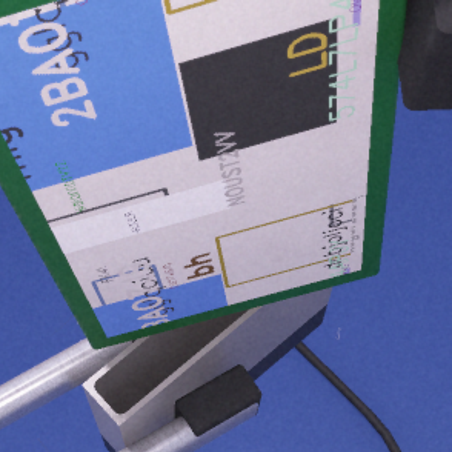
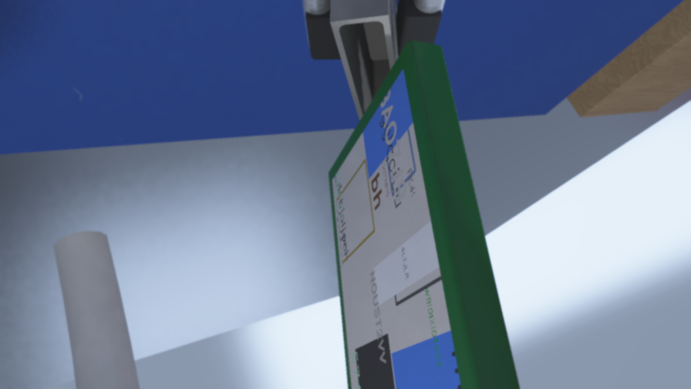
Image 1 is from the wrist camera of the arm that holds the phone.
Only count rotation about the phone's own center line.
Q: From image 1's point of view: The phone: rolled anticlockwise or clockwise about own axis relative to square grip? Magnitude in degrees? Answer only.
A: Anticlockwise, 10°
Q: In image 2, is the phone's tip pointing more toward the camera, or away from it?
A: Away
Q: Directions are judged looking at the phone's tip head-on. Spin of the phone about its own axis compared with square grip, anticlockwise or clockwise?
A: Clockwise
